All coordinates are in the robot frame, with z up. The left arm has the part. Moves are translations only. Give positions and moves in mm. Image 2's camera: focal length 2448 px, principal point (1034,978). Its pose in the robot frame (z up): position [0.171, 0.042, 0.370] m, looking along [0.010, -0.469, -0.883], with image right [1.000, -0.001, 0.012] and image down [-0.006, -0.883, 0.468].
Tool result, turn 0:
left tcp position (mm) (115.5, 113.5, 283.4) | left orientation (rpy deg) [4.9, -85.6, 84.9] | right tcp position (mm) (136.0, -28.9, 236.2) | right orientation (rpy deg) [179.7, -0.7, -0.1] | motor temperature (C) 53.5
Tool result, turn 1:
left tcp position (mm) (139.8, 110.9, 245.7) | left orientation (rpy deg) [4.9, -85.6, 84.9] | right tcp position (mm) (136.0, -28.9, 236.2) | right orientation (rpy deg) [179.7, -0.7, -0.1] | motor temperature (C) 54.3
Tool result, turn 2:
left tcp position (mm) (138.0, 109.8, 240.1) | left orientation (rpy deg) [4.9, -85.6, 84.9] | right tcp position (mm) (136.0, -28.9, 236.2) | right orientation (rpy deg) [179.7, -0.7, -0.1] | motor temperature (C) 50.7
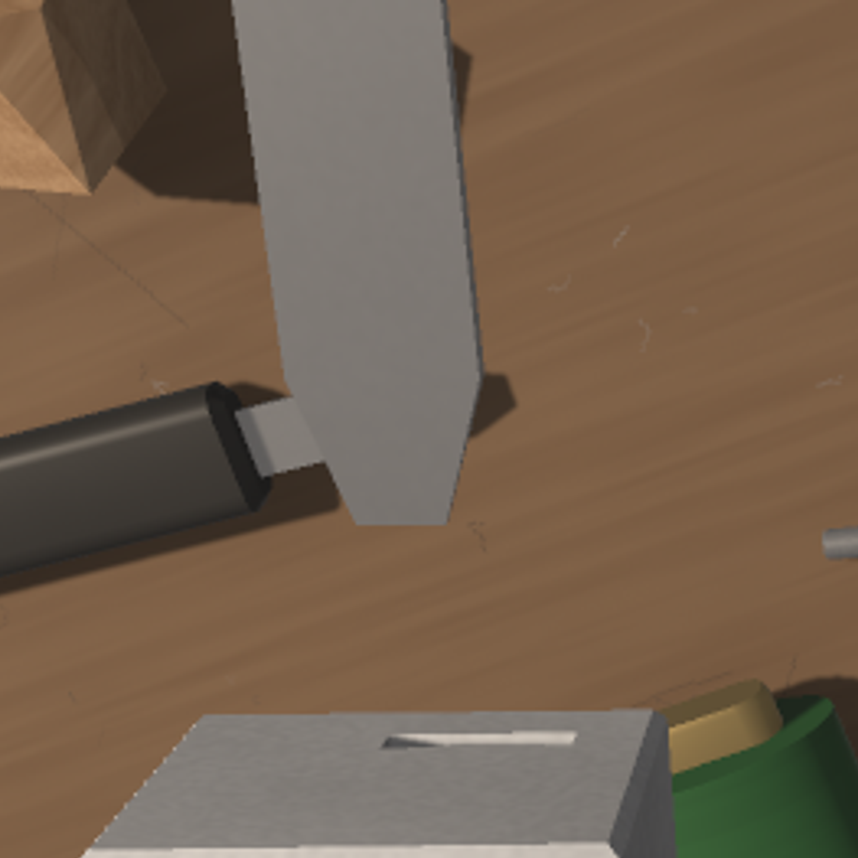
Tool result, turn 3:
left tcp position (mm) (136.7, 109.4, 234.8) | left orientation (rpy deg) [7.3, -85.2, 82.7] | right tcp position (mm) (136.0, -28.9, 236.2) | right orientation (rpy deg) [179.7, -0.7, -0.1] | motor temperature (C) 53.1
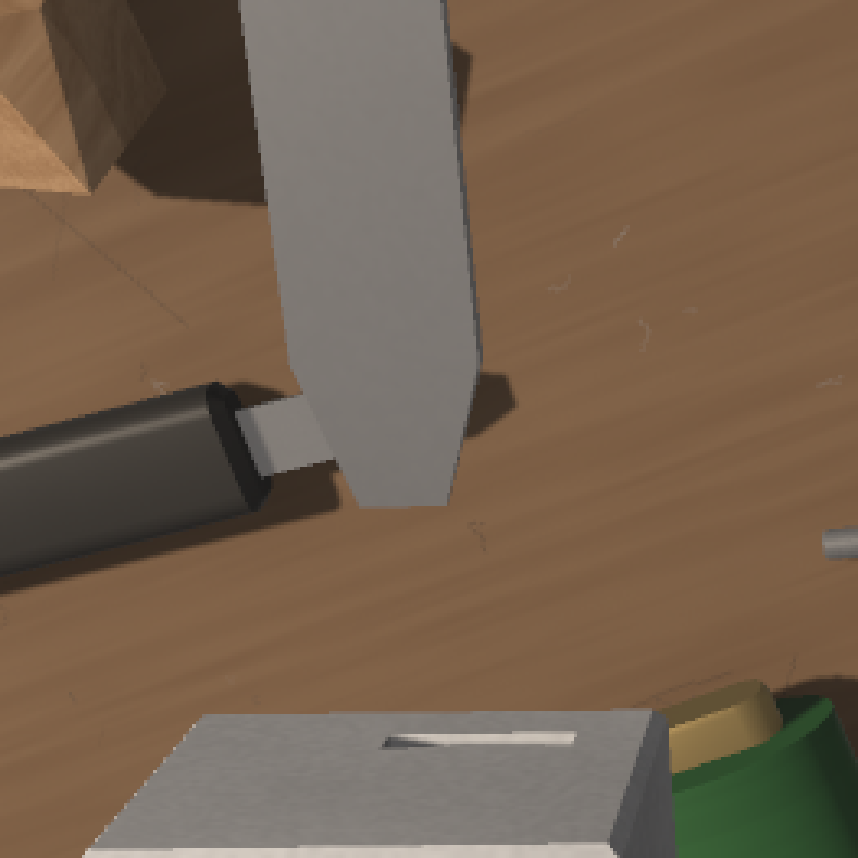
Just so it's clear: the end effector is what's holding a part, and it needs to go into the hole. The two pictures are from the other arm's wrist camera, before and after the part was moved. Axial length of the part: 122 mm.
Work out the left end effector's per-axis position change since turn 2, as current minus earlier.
(-1.3, -0.4, -5.3)

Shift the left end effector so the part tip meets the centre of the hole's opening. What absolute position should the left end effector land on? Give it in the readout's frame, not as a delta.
(139.3, 95.0, 234.4)

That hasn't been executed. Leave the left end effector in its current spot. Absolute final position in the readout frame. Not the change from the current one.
(136.7, 109.4, 234.8)
